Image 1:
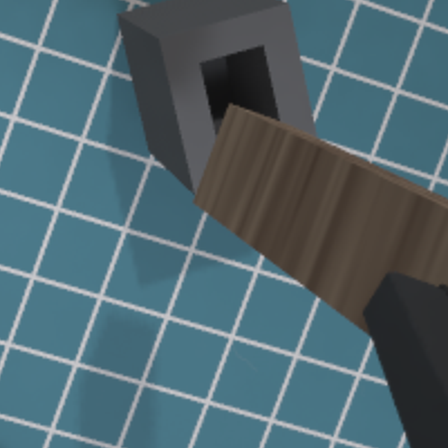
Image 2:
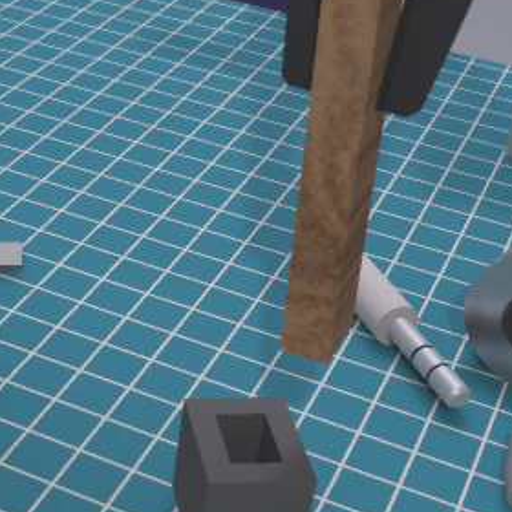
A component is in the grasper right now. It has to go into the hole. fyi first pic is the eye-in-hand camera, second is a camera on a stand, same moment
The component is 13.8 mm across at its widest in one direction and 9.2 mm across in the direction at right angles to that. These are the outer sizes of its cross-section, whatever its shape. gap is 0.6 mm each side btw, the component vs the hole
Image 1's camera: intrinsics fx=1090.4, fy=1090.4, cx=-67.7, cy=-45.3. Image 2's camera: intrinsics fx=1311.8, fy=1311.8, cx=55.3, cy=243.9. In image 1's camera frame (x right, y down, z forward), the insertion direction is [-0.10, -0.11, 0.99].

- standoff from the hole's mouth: 24.1 mm
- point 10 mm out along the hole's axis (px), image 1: (268, 116)
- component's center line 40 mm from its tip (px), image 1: (425, 273)
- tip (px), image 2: (316, 337)
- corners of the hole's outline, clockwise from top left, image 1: (199, 62), (263, 44), (283, 136), (220, 154)
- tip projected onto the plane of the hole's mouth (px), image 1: (181, 117)
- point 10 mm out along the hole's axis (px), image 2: (255, 397)
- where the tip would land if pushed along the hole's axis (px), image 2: (296, 436)

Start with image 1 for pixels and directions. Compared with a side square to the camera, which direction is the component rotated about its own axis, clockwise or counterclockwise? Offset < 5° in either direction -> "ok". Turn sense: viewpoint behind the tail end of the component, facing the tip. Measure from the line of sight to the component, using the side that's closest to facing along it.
counterclockwise
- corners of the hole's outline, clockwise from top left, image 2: (214, 414), (265, 413), (283, 462), (230, 463)
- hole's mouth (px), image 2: (248, 438)

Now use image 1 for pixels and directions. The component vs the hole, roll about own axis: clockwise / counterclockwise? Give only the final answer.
clockwise

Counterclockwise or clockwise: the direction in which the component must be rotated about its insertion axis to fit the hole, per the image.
counterclockwise

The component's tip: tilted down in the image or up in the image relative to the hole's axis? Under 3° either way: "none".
none

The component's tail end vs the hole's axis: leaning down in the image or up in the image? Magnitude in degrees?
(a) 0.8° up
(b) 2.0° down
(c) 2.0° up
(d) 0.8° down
c

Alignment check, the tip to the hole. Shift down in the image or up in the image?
up

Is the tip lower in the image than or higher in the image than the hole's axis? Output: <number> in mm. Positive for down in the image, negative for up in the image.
2.4
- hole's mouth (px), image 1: (241, 99)

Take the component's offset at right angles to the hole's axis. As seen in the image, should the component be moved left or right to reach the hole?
Right

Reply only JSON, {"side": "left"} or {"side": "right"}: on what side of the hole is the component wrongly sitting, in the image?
{"side": "left"}
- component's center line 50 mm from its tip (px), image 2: (349, 98)
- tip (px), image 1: (242, 163)
